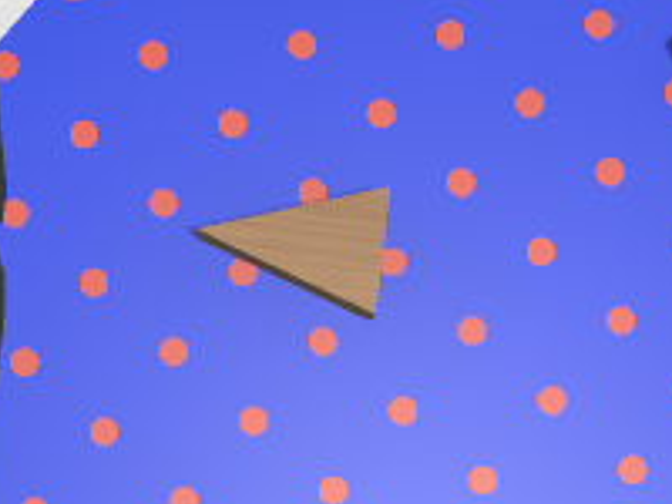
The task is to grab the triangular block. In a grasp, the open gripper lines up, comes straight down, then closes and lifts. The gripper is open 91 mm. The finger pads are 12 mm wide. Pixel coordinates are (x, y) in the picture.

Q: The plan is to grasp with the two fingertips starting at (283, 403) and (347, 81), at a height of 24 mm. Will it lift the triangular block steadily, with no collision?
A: No
